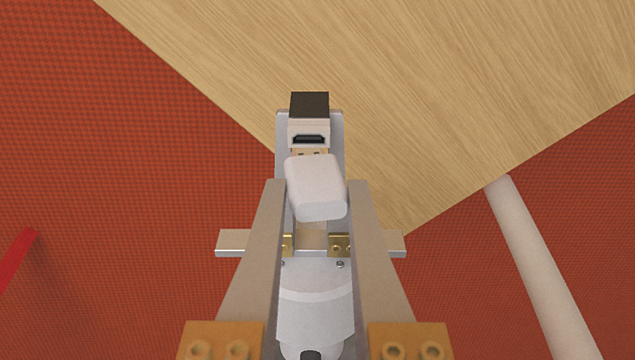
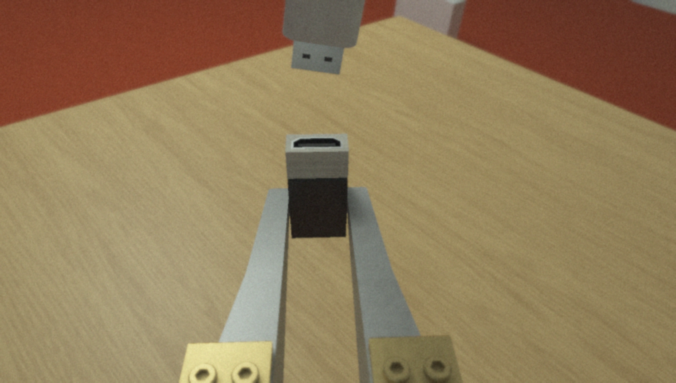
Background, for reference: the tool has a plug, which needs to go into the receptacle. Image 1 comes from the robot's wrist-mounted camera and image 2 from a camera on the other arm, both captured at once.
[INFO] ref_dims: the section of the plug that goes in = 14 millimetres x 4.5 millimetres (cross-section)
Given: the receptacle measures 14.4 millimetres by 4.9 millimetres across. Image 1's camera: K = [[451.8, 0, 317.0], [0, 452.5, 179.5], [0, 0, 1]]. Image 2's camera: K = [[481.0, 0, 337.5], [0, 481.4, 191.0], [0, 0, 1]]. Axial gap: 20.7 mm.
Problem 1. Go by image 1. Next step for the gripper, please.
Swing the plug's tail end 9° left and 3° to the far side, pivoting on its tip. Move the plug 7 mm to the far side. Then guide it straight in.
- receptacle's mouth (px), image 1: (308,139)
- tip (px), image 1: (307,152)
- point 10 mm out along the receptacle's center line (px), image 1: (308,151)
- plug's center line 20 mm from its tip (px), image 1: (314,181)
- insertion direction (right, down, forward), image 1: [0.00, -0.62, 0.78]
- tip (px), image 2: (315,68)
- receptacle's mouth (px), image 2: (317,142)
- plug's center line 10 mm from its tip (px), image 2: (320,34)
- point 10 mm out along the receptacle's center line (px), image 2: (316,114)
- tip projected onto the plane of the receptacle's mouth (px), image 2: (316,129)
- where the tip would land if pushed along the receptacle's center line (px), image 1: (308,125)

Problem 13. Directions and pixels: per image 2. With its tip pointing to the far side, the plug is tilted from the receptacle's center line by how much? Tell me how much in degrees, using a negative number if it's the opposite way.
-2
